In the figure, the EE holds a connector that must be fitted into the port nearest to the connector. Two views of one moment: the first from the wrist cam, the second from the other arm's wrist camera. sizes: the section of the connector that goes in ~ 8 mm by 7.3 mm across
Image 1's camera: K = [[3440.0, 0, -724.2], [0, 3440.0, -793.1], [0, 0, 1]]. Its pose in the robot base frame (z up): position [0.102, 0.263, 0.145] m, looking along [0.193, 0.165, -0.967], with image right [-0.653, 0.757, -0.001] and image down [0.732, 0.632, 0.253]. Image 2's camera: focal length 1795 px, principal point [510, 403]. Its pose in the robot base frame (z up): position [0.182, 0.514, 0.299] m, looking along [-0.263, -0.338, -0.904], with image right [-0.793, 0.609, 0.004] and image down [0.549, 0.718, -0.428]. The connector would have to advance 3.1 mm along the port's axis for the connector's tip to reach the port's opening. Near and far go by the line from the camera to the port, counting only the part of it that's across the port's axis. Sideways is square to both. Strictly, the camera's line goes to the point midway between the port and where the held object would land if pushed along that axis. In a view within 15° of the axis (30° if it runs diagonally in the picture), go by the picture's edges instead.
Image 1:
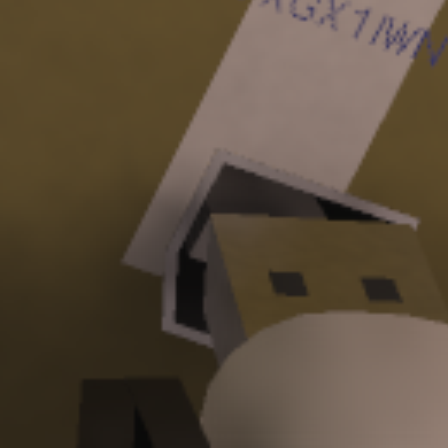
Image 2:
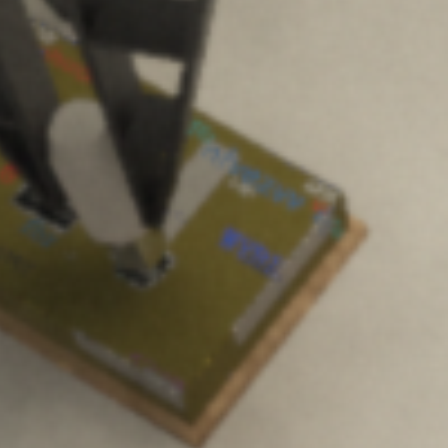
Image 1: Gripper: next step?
Swing the connector's back end 5° right and 6° away from the camera, pivoting on its tip. Turn it 21° clockwise, as seen from its back end. Shift the connector 0.5 mm left. Then slide it straight in.
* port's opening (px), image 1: [274, 269]
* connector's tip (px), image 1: [303, 297]
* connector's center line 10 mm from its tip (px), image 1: [348, 432]
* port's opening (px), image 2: [142, 264]
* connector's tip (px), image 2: [141, 253]
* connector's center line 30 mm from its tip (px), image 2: [91, 150]
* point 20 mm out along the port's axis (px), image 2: [121, 205]
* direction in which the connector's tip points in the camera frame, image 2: [0.10, 0.49, 0.87]
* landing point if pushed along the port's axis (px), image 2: [144, 261]
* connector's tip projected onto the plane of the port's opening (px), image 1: [282, 256]
